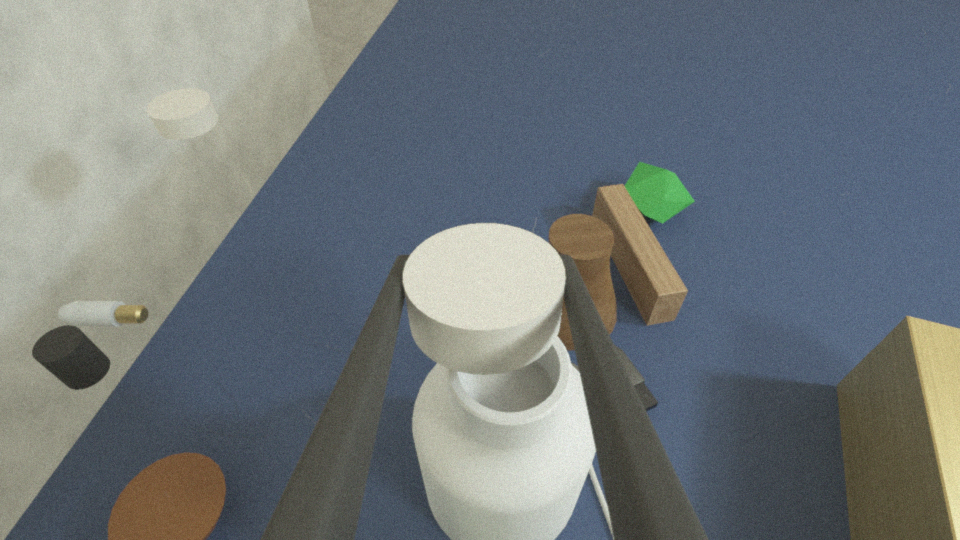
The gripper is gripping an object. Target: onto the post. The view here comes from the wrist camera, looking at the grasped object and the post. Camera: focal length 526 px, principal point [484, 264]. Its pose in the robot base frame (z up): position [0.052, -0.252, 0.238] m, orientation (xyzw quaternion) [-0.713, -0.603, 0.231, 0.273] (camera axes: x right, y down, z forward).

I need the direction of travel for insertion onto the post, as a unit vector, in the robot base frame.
[0.00, 0.00, -1.00]

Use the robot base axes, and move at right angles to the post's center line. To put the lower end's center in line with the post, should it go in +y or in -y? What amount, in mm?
+y, 6.0 mm

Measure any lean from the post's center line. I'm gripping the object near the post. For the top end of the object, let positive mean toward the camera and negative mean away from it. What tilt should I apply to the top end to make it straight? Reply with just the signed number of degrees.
8

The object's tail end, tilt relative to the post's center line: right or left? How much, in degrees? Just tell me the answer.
left, 1°

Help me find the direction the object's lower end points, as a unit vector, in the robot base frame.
[0.14, -0.01, -0.99]

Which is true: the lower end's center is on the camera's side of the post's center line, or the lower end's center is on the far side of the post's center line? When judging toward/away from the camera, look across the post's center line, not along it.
far side
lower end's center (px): [484, 315]
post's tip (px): [508, 364]
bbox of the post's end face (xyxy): [448, 315, 569, 421]
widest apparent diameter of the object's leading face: 150 px
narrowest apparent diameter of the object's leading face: 108 px
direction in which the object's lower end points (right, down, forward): [0.01, 0.76, 0.65]

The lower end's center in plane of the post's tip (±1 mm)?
no
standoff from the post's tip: 14.7 mm
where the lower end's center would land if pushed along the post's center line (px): [484, 342]
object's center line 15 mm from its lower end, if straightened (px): [484, 283]
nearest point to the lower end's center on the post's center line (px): [510, 338]
